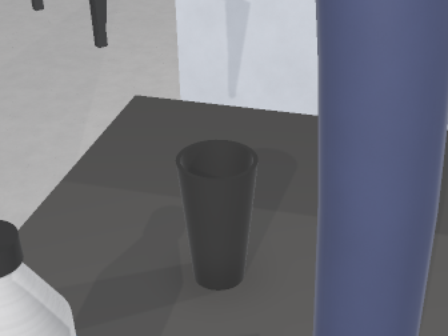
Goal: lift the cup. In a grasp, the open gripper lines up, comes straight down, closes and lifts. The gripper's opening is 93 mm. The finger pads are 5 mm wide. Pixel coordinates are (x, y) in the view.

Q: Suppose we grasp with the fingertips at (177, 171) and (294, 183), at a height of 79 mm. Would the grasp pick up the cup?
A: No.
